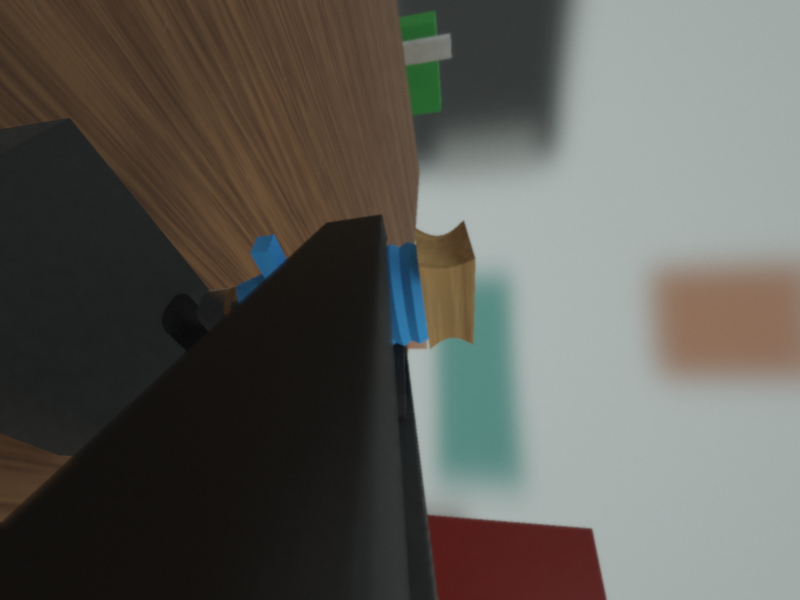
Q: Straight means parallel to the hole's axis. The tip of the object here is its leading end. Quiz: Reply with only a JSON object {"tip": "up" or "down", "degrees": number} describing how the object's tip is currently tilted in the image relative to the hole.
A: {"tip": "down", "degrees": 6}
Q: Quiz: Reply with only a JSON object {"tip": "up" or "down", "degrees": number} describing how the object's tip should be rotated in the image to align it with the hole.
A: {"tip": "up", "degrees": 6}
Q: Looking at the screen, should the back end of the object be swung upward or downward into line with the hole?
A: downward
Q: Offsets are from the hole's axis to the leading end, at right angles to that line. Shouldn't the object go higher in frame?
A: No
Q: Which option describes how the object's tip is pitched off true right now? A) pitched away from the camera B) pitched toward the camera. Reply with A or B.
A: B
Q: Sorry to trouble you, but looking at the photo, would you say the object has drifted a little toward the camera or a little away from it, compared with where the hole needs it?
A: toward
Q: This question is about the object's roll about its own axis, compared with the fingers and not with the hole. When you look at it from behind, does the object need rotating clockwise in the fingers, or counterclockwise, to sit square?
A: clockwise
